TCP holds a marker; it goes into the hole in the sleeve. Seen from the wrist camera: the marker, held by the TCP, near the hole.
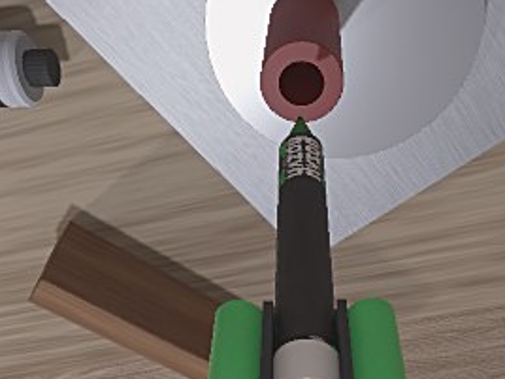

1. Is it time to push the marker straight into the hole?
Yes. It's lined up and straight, so push it straight in.
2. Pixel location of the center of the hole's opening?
x=301, y=83
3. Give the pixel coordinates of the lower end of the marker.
x=300, y=117
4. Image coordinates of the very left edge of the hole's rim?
x=278, y=83
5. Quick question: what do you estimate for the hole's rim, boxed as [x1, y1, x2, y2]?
[278, 60, 324, 105]
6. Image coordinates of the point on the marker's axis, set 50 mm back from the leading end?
x=302, y=202
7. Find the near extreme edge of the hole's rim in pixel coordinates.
x=302, y=60
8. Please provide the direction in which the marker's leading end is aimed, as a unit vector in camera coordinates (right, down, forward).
[0.01, -0.69, 0.72]
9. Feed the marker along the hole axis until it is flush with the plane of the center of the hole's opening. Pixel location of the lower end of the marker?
x=301, y=85
